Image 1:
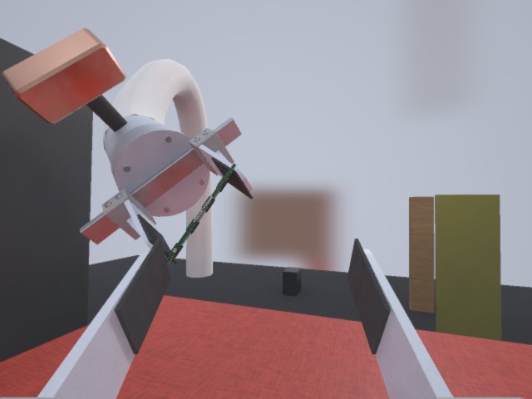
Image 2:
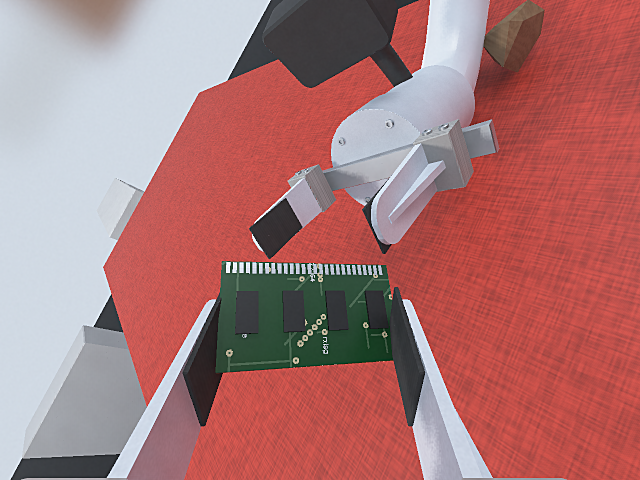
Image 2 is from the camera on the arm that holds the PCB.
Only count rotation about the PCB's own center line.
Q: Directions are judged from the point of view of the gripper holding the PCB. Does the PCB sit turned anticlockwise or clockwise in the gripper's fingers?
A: Clockwise
